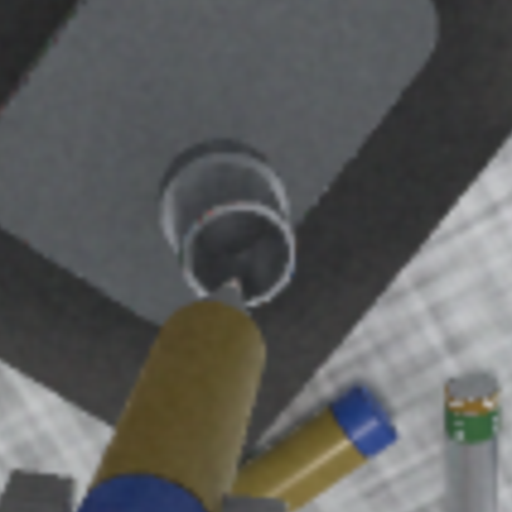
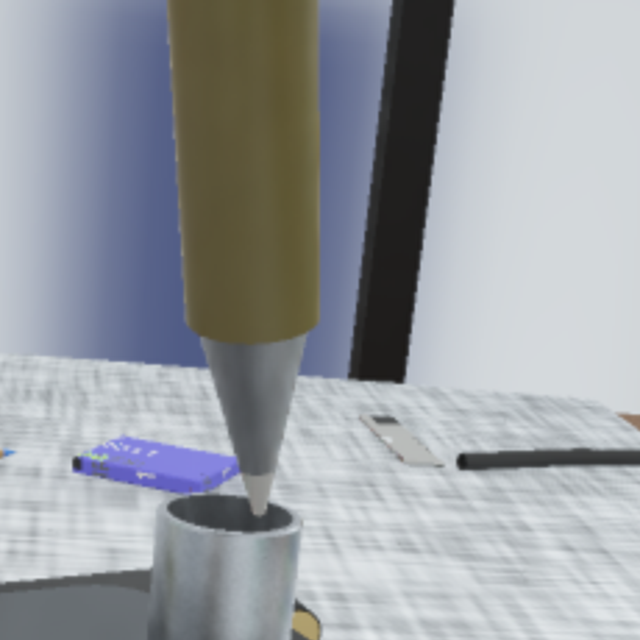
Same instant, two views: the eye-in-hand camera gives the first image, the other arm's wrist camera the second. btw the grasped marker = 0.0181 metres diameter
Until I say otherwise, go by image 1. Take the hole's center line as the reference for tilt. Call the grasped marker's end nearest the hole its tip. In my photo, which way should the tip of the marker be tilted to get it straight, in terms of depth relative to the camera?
Toward the camera

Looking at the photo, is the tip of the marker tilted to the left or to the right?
To the right.

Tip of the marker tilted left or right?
Right

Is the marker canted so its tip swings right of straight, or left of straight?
Right

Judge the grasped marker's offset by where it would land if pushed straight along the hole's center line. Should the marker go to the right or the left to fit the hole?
It should go to the right.

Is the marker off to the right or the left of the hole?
It's off to the left.

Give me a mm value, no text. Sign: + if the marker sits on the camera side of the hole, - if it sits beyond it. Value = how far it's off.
-4

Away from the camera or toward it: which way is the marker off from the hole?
away
